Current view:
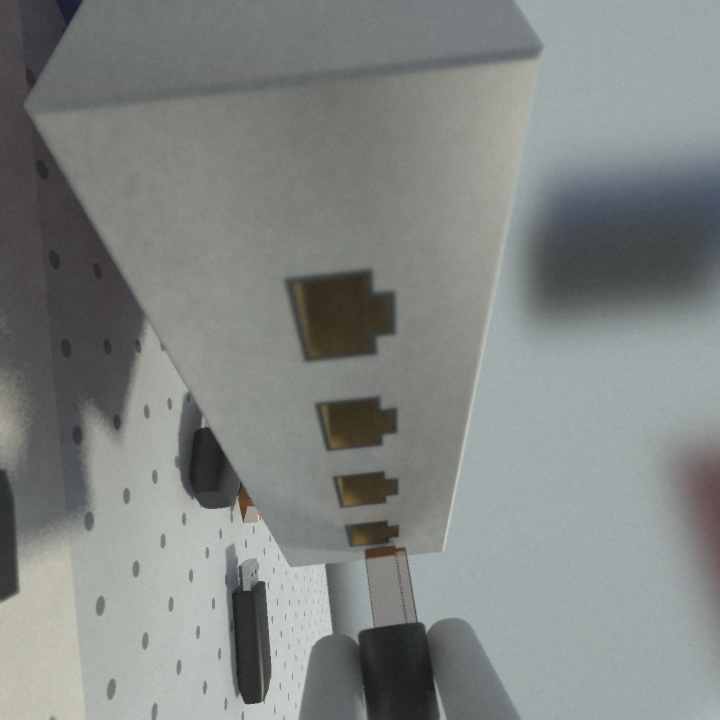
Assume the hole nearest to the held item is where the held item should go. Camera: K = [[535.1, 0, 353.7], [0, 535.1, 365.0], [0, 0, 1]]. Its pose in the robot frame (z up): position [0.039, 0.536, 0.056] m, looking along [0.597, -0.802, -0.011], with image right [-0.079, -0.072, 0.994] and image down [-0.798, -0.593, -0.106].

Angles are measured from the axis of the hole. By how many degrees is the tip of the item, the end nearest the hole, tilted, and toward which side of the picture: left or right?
2° to the left

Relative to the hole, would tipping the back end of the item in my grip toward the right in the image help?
No

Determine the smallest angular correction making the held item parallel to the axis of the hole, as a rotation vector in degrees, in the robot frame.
[0, -2, -7]

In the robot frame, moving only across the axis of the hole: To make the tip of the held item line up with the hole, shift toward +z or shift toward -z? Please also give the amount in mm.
-z, 2 mm

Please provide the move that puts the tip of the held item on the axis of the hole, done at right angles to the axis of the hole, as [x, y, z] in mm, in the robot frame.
[0.0, 6.9, -2.2]

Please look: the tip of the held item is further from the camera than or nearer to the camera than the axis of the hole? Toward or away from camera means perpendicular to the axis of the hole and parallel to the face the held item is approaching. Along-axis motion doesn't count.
further

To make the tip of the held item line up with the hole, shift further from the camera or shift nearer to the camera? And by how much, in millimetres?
nearer, 7 mm

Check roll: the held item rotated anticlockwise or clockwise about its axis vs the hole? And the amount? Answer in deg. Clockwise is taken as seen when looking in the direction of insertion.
0 degrees

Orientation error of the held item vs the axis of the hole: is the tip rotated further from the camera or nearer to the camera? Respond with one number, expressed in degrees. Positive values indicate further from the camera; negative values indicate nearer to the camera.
-7

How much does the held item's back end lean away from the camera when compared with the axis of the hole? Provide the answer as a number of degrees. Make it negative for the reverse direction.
7
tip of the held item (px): (380, 552)
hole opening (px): (367, 534)
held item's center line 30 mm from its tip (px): (403, 715)
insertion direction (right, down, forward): [-0.08, -0.80, 0.60]
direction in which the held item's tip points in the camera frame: [-0.12, -0.86, 0.50]
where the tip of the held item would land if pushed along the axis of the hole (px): (379, 543)
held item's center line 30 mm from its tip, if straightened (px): (397, 716)
